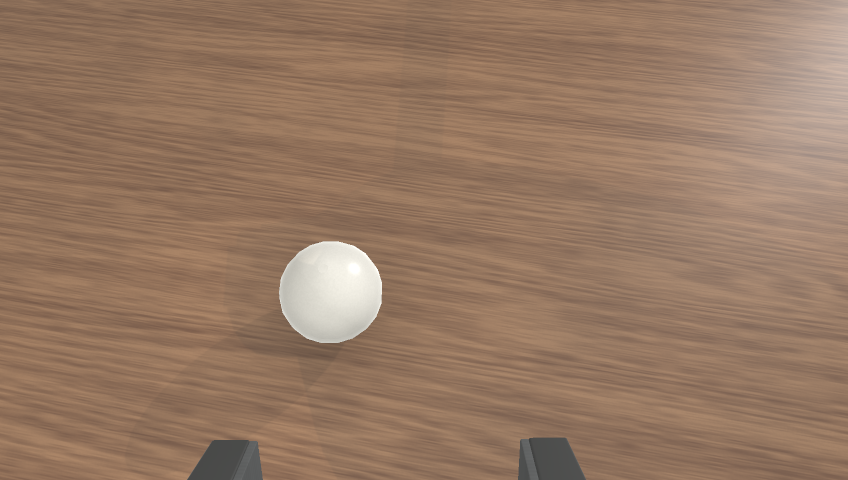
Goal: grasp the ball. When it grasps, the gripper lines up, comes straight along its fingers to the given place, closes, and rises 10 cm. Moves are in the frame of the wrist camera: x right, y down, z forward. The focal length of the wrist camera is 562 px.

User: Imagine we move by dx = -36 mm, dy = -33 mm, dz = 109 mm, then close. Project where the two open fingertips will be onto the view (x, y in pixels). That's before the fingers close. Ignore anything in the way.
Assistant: (251, 295) and (395, 293)

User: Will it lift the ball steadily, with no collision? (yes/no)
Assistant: yes
